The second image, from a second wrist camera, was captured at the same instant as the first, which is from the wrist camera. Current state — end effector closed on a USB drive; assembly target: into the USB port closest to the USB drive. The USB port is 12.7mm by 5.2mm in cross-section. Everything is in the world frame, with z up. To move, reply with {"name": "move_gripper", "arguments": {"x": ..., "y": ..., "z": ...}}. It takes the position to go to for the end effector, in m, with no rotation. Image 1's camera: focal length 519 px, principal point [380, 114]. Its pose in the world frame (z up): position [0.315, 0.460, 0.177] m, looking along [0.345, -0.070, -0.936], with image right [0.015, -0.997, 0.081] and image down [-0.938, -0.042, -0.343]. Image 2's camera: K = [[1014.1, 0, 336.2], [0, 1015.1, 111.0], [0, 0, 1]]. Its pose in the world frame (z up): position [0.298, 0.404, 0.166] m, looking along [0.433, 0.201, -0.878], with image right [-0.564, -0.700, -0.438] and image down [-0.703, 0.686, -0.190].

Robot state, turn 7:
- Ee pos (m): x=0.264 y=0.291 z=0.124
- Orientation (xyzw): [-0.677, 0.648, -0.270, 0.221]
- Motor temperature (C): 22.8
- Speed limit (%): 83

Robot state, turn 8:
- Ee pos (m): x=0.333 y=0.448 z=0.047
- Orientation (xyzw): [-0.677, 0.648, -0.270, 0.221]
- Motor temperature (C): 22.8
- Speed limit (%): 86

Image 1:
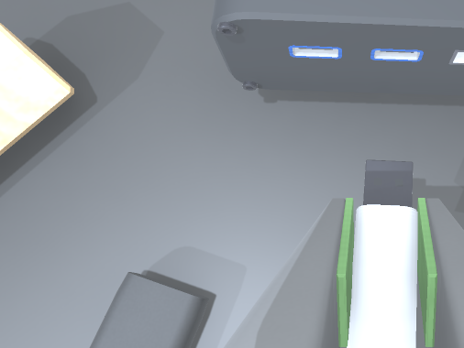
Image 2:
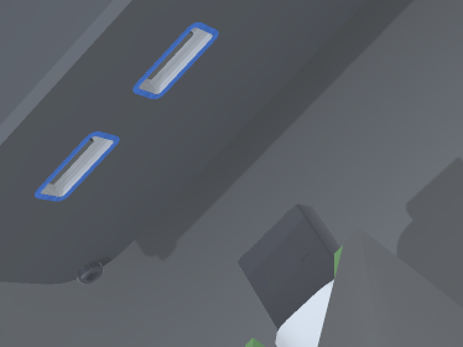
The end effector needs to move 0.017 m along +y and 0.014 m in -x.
{"name": "move_gripper", "arguments": {"x": 0.319, "y": 0.465, "z": 0.047}}
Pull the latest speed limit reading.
86%
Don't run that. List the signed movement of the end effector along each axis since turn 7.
x=0.069 y=0.157 z=-0.077
